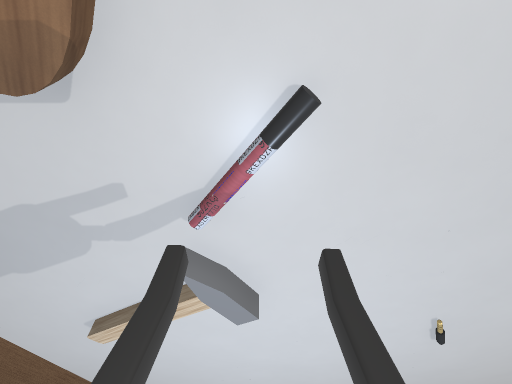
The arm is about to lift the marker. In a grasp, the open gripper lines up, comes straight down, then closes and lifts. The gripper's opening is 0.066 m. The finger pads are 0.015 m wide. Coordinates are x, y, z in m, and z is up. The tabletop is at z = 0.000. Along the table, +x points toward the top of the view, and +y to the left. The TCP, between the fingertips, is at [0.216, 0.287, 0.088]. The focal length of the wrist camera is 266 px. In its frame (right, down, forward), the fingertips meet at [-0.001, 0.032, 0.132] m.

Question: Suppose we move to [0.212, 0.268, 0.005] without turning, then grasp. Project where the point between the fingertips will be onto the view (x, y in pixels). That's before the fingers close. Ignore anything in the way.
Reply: [280, 169]

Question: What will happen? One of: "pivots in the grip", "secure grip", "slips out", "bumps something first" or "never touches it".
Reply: bumps something first
